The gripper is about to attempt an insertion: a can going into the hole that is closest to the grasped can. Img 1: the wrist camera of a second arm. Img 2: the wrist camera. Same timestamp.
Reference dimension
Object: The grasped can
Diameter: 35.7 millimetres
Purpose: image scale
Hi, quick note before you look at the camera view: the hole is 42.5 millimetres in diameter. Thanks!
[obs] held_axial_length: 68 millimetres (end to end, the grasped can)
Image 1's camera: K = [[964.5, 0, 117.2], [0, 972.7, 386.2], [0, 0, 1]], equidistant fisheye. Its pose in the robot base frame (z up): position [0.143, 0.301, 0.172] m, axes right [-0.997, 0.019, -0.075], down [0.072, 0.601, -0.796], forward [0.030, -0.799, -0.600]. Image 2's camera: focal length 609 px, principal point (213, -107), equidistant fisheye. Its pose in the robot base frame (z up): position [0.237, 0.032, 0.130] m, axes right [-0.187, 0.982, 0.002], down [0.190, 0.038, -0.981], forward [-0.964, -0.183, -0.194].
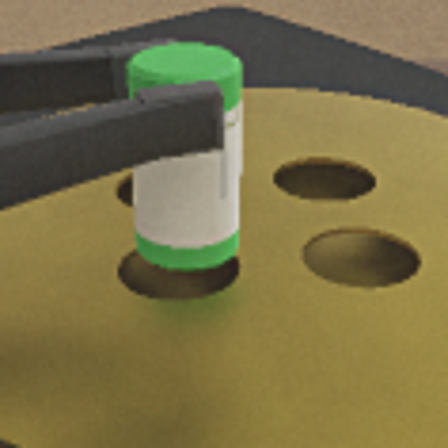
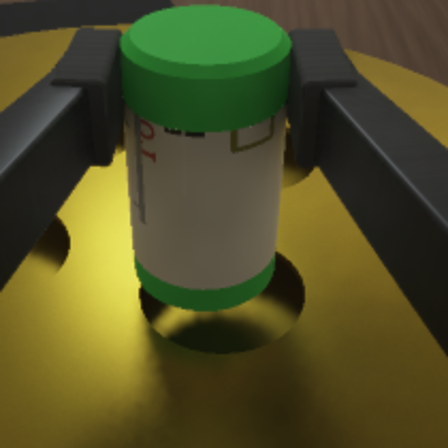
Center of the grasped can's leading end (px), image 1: (187, 247)
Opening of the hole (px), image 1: (178, 267)
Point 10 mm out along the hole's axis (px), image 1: (177, 242)
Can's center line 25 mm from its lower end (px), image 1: (186, 182)
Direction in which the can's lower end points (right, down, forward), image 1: [0.05, 0.79, 0.60]
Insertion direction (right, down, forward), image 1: [0.08, 0.80, 0.60]
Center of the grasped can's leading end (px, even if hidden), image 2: (204, 267)
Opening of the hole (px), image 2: (222, 290)
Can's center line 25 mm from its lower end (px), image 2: (204, 195)
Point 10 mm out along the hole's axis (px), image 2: (222, 265)
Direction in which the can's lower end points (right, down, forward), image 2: [-0.01, 0.99, 0.17]
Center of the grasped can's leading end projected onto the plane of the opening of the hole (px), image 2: (204, 278)
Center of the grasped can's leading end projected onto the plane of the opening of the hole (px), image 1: (188, 259)
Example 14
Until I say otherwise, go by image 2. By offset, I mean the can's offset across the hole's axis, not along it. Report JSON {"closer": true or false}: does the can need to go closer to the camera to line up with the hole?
{"closer": true}
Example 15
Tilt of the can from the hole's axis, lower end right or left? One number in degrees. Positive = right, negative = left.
-1
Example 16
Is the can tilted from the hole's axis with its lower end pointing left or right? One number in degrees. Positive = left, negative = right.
1
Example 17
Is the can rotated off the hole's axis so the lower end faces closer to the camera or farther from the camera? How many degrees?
1° closer
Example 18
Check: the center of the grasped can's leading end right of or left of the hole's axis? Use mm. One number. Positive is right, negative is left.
-4.6
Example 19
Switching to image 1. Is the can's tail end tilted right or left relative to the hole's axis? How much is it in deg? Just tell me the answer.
1° right
